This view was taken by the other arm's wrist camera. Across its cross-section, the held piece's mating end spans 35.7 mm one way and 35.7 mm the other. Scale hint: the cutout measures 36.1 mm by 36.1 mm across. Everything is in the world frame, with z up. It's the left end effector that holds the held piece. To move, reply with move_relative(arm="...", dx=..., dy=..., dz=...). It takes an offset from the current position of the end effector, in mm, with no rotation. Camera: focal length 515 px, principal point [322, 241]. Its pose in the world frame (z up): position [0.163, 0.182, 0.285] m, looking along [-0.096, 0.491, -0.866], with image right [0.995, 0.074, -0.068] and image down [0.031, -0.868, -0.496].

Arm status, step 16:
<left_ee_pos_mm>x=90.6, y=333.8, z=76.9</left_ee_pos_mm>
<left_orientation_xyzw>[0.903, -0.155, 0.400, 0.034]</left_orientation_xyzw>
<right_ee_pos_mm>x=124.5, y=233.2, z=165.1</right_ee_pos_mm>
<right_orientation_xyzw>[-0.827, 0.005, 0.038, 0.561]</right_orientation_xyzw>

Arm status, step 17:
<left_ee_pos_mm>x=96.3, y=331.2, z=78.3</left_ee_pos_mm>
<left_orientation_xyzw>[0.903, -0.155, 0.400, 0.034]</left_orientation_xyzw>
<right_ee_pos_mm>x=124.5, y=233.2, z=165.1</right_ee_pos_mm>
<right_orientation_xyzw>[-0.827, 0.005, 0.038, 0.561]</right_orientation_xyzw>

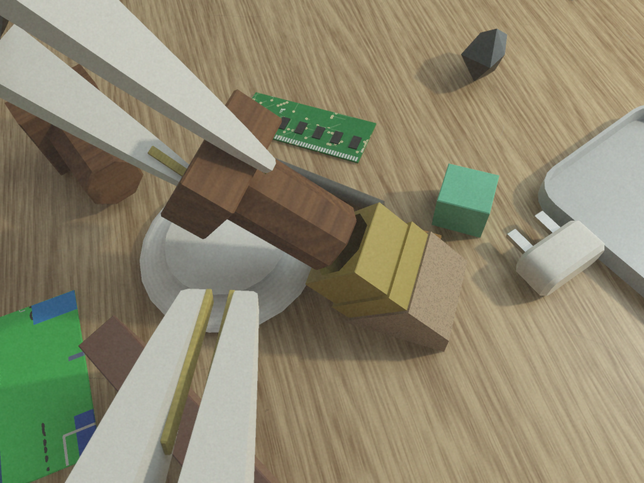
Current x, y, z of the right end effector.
x=124.5, y=233.2, z=165.1
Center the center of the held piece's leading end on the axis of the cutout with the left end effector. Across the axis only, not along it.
move_relative(arm="left", dx=0.3, dy=-1.1, dz=0.6)
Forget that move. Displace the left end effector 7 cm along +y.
move_relative(arm="left", dx=0.0, dy=70.0, dz=0.0)
